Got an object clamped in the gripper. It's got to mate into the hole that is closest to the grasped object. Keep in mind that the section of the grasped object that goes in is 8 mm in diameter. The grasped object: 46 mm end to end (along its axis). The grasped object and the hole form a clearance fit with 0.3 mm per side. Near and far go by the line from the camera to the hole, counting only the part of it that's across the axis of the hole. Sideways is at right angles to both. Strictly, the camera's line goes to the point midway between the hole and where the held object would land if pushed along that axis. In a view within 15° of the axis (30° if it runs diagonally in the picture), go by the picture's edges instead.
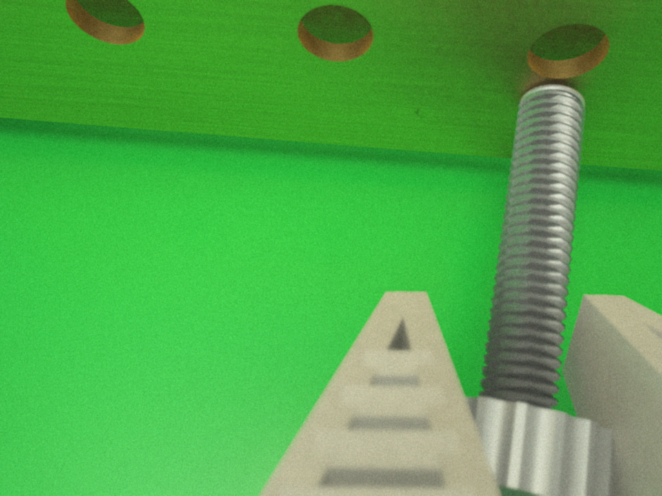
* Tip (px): (551, 103)
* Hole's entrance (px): (567, 52)
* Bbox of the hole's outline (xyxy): [527, 23, 609, 78]
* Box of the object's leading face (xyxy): [520, 83, 585, 122]
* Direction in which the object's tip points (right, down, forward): [0.22, -0.90, 0.37]
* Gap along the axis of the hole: 0.7 mm
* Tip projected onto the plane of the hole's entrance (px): (551, 99)
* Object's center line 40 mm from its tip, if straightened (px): (576, 435)
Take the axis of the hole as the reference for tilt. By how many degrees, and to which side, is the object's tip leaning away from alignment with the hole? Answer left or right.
8 degrees, right
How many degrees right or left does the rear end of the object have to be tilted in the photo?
8° right.
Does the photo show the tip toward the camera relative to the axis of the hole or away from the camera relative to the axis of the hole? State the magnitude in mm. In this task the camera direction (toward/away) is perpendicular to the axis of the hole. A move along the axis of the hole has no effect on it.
Away, 7.9 mm
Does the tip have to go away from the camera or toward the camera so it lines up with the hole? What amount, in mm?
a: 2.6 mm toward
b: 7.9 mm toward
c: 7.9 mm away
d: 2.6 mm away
b
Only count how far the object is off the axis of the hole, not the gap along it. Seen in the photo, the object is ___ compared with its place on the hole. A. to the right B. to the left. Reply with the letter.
B
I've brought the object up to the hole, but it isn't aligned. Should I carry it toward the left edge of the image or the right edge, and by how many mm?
The right edge, 2.2 mm
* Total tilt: 8°
